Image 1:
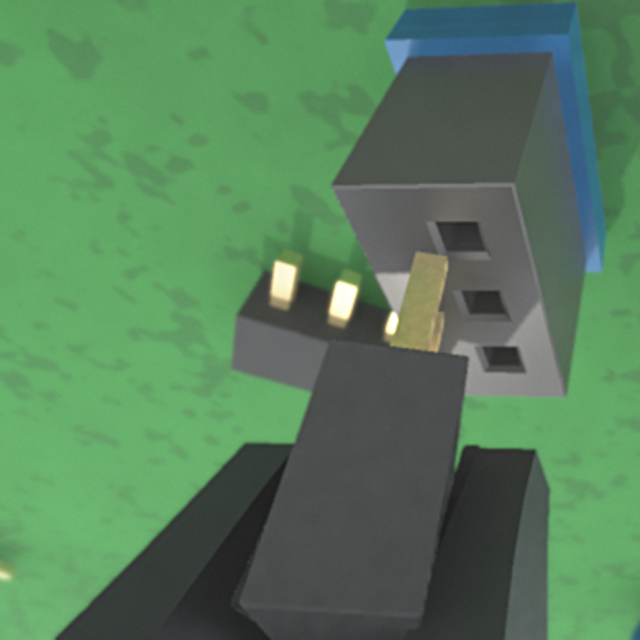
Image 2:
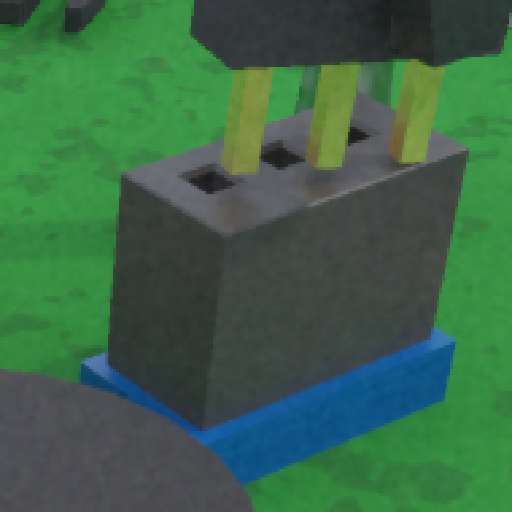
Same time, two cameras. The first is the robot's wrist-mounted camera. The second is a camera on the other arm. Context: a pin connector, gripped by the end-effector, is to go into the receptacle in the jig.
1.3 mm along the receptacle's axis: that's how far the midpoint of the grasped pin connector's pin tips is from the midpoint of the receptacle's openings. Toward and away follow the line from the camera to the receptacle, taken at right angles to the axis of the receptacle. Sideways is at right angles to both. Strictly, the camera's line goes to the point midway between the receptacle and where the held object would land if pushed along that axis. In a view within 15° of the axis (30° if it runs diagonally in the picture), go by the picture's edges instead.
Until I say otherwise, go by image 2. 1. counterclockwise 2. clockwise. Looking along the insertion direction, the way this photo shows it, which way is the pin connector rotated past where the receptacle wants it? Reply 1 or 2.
2
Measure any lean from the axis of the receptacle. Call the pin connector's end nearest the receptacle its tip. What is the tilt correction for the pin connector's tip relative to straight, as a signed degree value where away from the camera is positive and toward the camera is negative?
+6°
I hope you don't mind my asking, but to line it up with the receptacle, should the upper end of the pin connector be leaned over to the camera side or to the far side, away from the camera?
Camera side
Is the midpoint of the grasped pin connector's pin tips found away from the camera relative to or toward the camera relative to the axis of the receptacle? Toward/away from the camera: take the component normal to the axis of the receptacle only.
toward
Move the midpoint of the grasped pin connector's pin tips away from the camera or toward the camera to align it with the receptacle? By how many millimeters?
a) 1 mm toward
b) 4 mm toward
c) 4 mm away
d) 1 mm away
c
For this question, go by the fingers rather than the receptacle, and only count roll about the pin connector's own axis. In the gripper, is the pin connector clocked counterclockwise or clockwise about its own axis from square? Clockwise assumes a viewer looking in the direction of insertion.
clockwise
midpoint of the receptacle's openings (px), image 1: (482, 306)
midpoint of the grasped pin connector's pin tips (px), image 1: (429, 317)
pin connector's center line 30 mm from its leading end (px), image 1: (371, 560)
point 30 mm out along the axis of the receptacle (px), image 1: (416, 537)
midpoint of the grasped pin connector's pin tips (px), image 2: (323, 163)
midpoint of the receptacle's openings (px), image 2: (281, 154)
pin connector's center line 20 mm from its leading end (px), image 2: (351, 6)
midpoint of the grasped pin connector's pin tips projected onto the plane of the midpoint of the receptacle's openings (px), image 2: (321, 172)
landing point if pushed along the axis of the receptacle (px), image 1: (432, 310)
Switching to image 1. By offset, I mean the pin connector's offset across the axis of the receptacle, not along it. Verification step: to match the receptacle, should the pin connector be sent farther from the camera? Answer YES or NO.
NO
